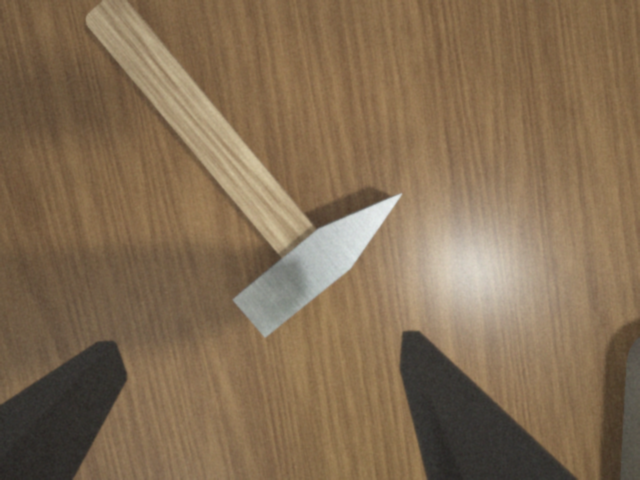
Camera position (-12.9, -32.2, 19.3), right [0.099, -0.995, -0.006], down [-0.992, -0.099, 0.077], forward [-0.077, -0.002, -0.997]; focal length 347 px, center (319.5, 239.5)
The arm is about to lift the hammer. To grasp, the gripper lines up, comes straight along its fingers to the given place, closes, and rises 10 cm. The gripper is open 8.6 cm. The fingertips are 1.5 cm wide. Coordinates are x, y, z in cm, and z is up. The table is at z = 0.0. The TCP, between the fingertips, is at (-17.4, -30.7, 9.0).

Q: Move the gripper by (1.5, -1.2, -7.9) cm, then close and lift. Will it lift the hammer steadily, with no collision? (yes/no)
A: yes
